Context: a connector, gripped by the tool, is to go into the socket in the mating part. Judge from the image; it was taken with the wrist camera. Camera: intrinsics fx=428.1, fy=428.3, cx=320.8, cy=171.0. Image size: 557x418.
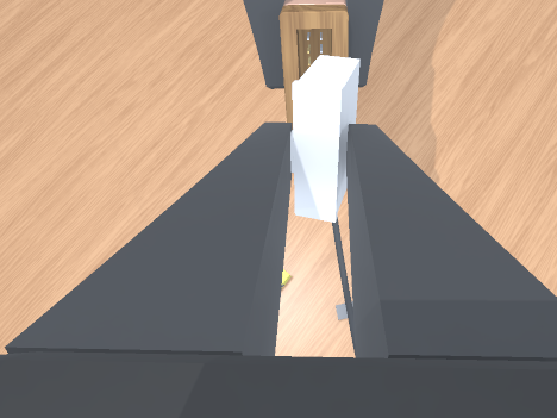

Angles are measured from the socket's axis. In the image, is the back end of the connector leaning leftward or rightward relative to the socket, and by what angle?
Leftward, 15°
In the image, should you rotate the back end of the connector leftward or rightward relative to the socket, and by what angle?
Rightward, 15°
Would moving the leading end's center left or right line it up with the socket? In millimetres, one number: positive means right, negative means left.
-6.8
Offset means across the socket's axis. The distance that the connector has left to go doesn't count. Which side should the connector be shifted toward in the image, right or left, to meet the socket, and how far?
Left, 6.8 mm
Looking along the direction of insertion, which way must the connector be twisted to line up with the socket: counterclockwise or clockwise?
counterclockwise
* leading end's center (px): [337, 118]
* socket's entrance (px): [315, 83]
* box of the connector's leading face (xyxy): [318, 54, 360, 173]
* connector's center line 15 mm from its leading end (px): [324, 143]
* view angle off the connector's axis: 29 degrees
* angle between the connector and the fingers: 15 degrees
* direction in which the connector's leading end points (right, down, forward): [0.26, -0.53, 0.80]
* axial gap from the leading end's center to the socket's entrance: 27.2 mm
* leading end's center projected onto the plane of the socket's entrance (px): [335, 83]
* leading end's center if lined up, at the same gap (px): [314, 119]
